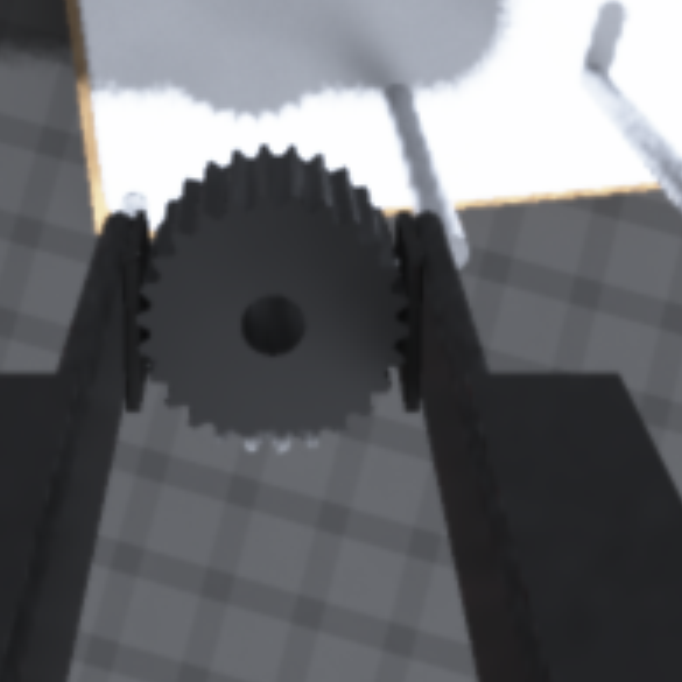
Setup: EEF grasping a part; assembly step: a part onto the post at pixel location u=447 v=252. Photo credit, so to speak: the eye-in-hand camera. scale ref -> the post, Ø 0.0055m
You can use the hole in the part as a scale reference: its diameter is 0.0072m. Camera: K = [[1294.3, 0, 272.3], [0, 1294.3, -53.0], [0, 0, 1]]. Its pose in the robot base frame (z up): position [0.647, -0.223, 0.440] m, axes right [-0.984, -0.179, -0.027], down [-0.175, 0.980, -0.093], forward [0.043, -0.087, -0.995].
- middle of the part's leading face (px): (272, 259)
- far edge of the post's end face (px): (449, 272)
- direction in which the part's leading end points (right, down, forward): [0.00, -0.16, 0.99]
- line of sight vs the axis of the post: 25°
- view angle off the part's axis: 23°
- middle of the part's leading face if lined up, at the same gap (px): (449, 259)
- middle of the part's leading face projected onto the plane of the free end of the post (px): (272, 252)
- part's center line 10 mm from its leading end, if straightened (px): (272, 294)

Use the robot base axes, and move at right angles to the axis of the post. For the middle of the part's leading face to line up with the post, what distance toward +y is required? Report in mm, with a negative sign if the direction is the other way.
-3.9

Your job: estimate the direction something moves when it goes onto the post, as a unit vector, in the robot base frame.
[0.08, -0.27, -0.96]

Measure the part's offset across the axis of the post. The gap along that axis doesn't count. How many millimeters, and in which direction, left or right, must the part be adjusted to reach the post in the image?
21.9 mm, right

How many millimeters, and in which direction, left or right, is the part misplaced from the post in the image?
21.9 mm, left

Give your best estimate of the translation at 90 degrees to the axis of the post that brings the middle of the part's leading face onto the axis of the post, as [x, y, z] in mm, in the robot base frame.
[-21.8, -3.9, -0.6]

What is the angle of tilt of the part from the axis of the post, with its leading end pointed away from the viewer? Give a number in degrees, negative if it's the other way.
2

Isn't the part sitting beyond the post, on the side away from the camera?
No

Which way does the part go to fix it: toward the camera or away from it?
Away from the camera, 3.6 mm.
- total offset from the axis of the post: 22.2 mm
